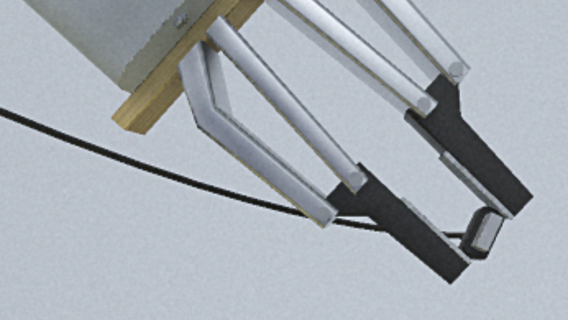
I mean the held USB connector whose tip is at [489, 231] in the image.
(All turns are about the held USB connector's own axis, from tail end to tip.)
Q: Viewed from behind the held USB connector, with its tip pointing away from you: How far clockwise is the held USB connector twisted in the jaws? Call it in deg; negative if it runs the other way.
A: 18
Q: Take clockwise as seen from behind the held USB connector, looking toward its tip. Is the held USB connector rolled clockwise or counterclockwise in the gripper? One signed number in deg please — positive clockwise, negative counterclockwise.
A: 18
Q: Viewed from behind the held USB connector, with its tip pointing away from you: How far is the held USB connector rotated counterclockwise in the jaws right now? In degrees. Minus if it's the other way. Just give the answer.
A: -18
